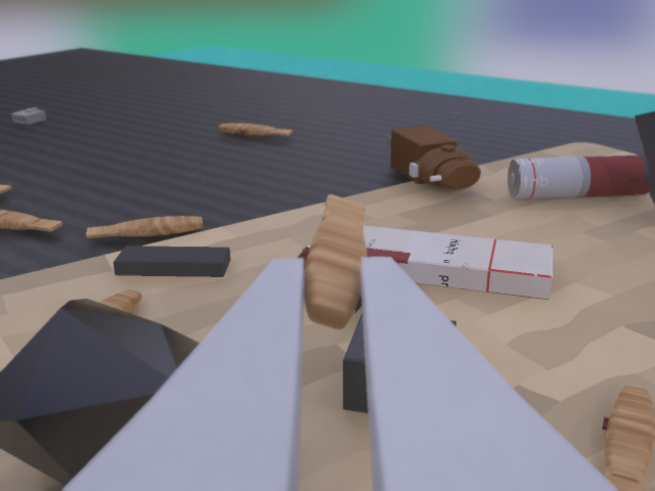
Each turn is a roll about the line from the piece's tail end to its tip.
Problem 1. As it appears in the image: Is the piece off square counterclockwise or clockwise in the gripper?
clockwise

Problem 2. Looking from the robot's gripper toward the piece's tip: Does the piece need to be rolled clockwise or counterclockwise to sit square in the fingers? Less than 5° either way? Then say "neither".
counterclockwise

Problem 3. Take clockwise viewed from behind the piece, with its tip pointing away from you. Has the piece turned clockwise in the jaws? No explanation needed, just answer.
yes

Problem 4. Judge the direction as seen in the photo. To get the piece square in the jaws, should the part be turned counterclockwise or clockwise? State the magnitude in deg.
19° counterclockwise
